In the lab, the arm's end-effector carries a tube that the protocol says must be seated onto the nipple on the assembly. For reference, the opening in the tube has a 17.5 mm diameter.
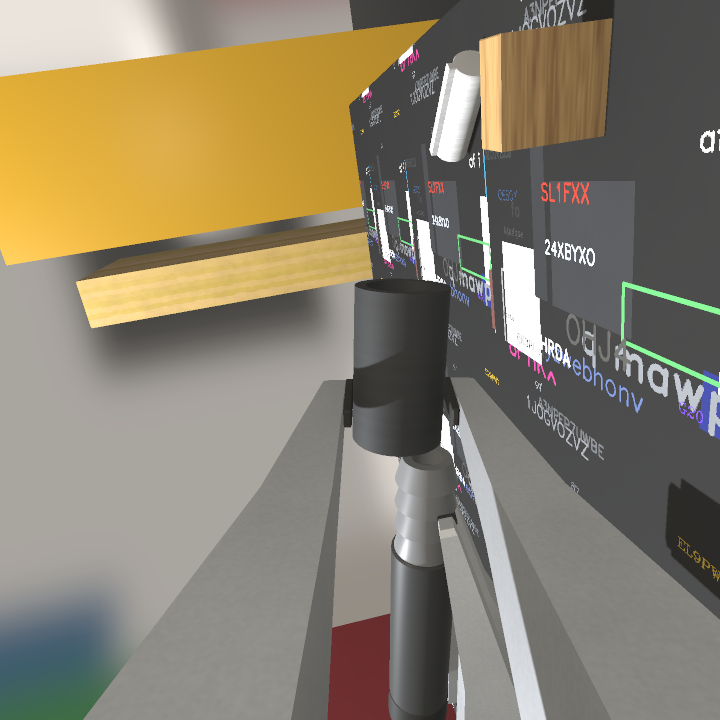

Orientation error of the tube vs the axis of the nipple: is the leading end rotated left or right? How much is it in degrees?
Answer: left, 1°
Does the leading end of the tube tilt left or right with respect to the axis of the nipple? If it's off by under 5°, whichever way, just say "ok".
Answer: ok
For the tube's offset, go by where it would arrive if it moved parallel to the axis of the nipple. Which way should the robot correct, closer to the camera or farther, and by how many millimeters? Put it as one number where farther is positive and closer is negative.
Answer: +4.5 mm
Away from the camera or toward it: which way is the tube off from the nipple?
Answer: toward
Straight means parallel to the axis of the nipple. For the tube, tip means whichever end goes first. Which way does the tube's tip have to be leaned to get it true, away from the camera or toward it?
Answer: Away
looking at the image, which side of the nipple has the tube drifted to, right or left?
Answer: left
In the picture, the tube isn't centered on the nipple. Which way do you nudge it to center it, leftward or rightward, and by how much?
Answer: Rightward, 8.1 mm
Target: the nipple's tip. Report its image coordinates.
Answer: (427, 456)
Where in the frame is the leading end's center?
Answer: (396, 436)
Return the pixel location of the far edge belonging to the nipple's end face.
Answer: (426, 443)
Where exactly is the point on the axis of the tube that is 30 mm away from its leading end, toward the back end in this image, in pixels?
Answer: (401, 322)
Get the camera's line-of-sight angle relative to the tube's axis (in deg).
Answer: 65°
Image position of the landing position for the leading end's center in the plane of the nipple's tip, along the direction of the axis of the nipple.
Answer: (396, 464)
